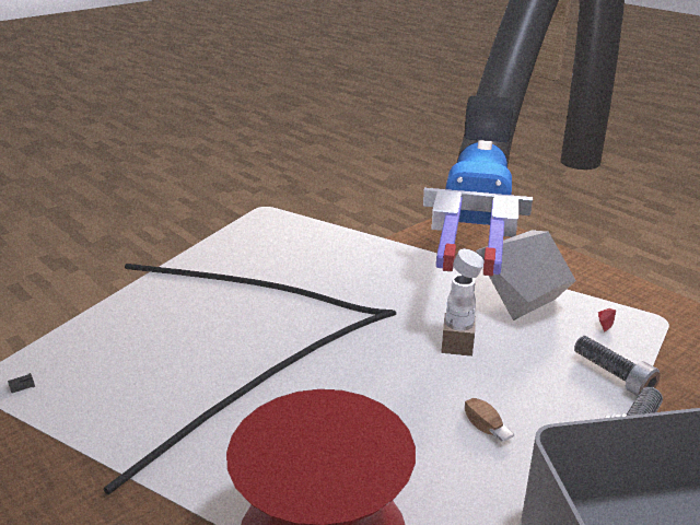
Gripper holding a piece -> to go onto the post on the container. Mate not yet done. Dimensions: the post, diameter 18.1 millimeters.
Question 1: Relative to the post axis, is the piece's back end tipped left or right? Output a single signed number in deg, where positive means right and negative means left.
21
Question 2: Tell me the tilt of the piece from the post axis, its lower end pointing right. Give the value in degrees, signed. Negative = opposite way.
-21
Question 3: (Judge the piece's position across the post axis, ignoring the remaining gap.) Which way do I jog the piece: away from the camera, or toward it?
toward
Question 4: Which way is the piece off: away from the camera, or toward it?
away
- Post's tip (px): (463, 280)
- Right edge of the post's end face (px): (475, 281)
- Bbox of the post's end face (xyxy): [451, 274, 475, 286]
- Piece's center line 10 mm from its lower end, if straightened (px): (466, 257)
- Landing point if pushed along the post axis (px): (464, 275)
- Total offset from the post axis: 6.5 mm
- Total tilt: 21°
